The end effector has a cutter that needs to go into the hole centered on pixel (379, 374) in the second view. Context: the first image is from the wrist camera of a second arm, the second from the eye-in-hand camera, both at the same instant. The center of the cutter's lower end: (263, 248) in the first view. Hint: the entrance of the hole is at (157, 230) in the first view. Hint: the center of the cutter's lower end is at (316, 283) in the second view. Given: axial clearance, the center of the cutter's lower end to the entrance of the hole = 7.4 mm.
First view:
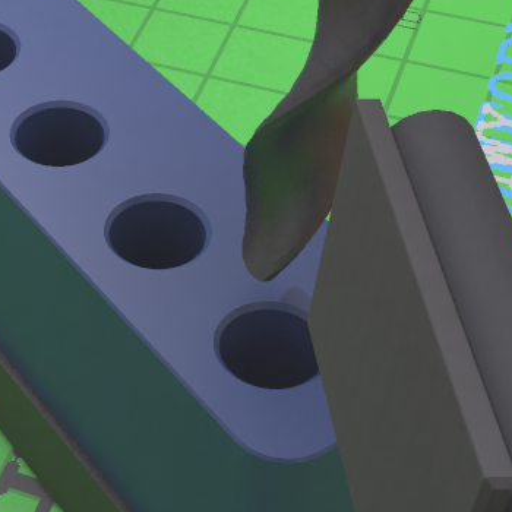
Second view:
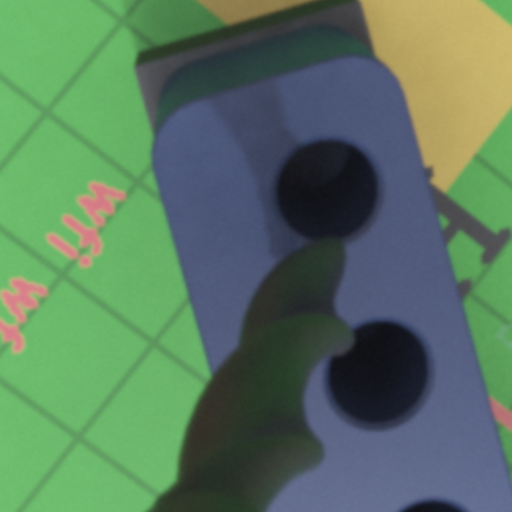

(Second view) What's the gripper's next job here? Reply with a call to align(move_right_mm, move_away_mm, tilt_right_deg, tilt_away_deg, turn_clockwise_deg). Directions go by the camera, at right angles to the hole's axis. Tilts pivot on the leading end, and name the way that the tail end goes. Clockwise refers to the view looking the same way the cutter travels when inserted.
align(3.5, 16.4, 11, 4, 0)

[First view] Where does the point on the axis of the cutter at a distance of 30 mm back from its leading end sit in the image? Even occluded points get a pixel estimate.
(334, 55)

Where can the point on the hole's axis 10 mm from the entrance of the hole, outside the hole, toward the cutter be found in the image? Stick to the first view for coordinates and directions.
(159, 176)

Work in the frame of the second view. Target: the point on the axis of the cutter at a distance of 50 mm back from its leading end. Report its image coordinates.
(254, 445)

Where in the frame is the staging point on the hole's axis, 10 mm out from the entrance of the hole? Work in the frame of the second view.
(390, 402)

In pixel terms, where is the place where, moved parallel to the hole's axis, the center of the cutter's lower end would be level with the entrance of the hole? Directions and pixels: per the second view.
(311, 267)

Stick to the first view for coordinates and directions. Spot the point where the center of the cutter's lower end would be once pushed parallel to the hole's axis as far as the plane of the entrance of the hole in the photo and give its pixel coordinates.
(258, 287)

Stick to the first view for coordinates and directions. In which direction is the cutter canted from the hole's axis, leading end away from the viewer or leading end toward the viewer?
Toward

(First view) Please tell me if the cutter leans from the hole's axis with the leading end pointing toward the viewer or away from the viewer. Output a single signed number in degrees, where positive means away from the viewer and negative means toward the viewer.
-4

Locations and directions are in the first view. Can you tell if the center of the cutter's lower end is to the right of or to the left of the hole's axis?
Right

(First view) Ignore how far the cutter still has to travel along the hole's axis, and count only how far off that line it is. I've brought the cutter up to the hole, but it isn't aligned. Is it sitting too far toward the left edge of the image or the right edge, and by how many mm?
The right edge, 13.9 mm
